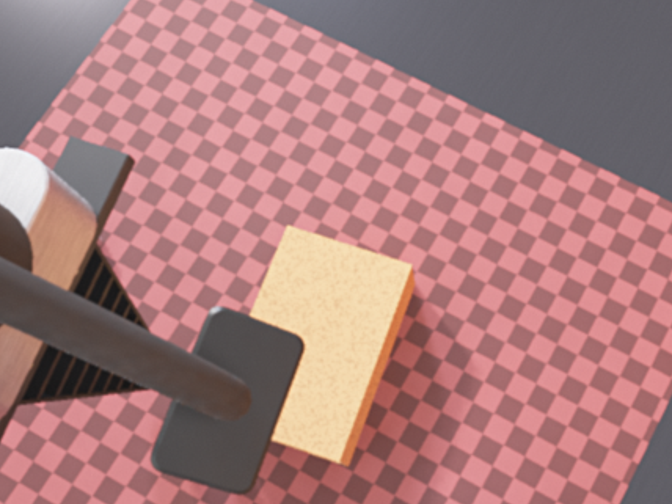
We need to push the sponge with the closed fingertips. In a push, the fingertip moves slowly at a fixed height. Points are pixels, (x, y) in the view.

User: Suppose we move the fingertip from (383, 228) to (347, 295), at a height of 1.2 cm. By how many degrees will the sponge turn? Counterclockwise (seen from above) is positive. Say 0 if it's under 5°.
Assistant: 0
